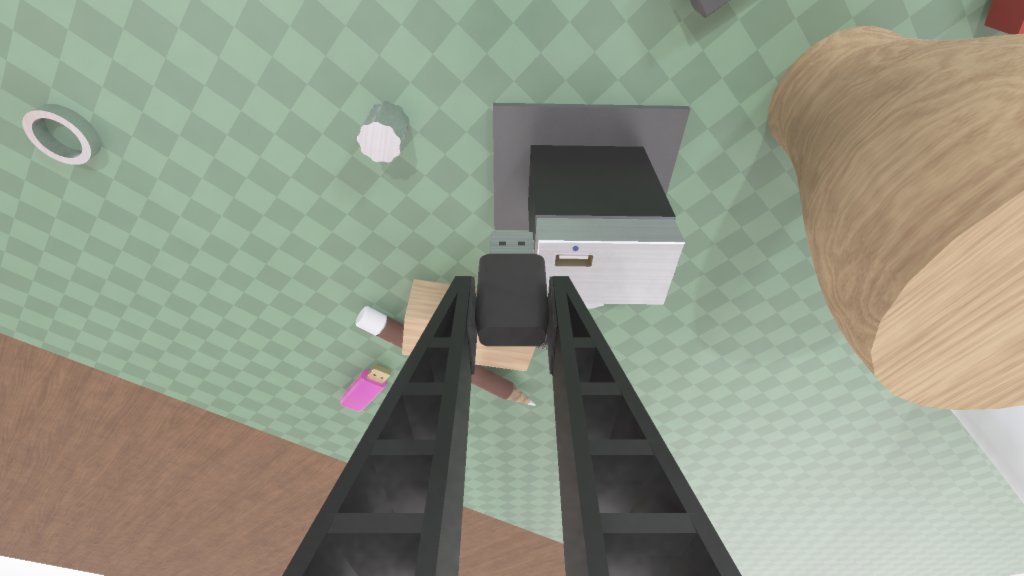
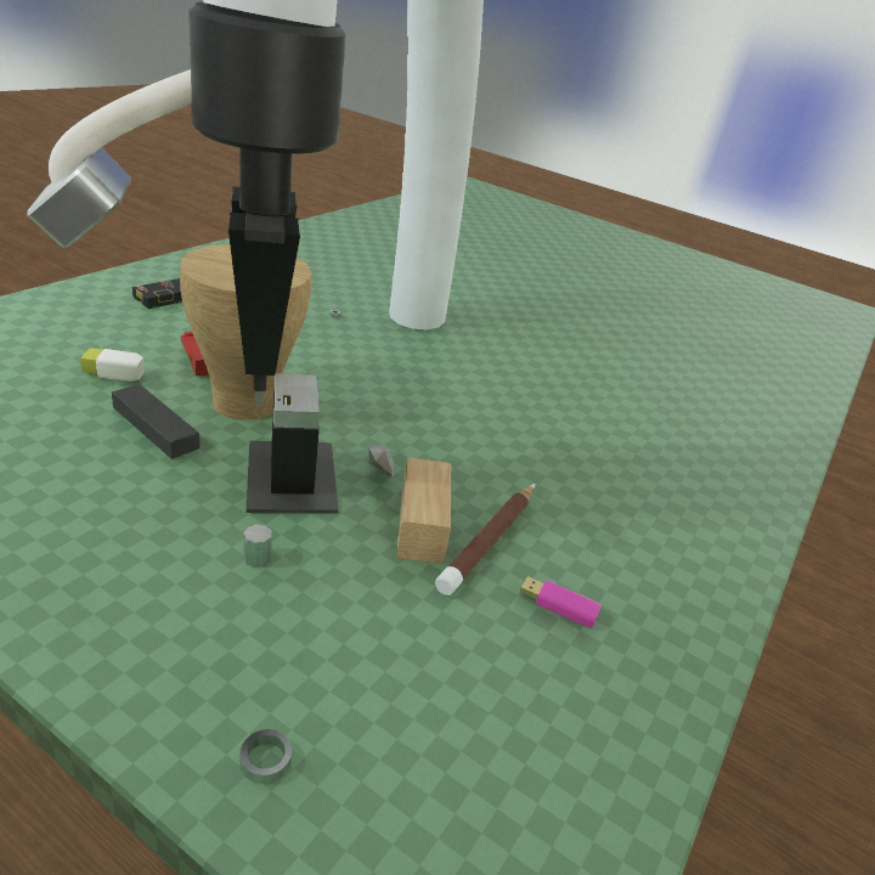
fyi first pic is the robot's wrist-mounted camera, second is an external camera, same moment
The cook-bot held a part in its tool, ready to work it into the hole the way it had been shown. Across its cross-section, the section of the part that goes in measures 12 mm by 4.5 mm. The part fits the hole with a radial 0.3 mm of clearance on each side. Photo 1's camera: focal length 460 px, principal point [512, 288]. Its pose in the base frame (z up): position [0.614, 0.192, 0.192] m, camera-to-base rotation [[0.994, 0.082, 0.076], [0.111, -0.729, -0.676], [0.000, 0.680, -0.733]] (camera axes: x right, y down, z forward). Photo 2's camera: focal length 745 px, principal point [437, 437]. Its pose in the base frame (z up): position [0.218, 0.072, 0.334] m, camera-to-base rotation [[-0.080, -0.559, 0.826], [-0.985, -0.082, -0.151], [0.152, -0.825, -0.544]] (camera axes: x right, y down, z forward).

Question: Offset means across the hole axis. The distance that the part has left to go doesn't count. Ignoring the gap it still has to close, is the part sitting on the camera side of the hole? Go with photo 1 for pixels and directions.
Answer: Yes

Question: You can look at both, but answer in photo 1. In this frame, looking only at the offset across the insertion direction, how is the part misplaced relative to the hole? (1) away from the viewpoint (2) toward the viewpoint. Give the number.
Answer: 2

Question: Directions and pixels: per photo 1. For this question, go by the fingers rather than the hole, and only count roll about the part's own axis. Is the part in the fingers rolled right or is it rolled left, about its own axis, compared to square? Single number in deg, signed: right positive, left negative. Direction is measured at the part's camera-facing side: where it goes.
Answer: 0.0

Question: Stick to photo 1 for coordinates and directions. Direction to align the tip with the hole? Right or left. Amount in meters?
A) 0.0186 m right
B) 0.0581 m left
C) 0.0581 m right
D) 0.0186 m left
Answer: A

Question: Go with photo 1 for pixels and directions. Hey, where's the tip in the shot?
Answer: [512, 237]

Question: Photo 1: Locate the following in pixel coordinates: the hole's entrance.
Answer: [573, 260]

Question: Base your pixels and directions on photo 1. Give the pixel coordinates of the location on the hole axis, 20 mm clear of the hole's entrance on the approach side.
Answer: [580, 302]

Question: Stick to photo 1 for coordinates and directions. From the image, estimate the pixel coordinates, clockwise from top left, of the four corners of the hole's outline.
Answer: [555, 254], [593, 255], [591, 266], [554, 266]

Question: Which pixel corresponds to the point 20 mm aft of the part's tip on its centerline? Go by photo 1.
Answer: [512, 283]

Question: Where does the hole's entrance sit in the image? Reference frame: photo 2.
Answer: [287, 400]

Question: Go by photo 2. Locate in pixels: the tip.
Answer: [259, 401]

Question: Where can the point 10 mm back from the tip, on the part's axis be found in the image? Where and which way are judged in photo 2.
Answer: [259, 387]

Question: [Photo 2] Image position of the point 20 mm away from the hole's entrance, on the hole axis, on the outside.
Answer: [288, 373]

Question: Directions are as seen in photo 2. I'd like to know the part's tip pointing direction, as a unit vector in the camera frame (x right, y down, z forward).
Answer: [-0.15, 0.83, 0.54]

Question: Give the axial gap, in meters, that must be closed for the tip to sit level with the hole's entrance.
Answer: 0.0115 m

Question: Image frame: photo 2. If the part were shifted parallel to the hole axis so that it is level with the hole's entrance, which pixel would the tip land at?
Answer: [258, 416]

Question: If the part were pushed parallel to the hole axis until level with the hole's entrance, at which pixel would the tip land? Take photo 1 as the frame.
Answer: [512, 215]

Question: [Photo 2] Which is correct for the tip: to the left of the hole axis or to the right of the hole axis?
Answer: left

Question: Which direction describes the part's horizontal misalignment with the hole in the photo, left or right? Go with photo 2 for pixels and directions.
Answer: Left
